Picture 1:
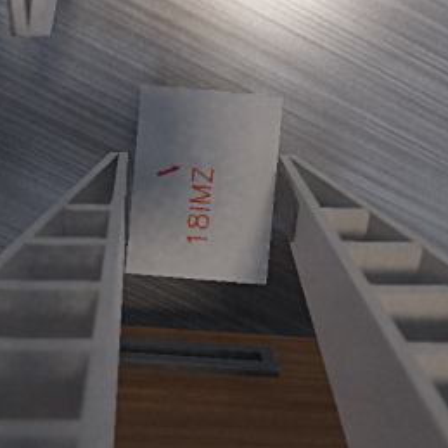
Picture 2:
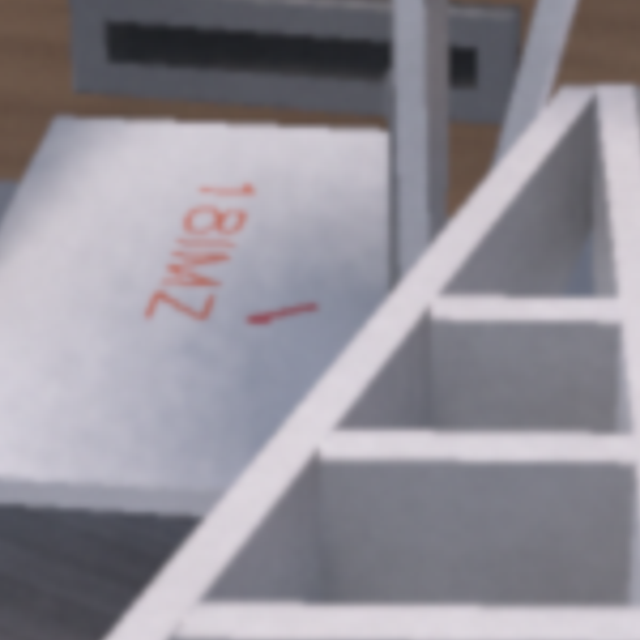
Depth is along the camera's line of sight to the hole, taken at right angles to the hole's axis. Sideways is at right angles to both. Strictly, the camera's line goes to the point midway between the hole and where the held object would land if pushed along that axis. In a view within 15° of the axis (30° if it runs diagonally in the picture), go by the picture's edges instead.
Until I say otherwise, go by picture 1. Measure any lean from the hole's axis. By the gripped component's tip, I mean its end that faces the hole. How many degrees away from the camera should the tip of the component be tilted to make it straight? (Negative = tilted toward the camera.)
13.6°
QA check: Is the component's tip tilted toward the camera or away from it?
The tip is tilted 13.6° toward the camera.
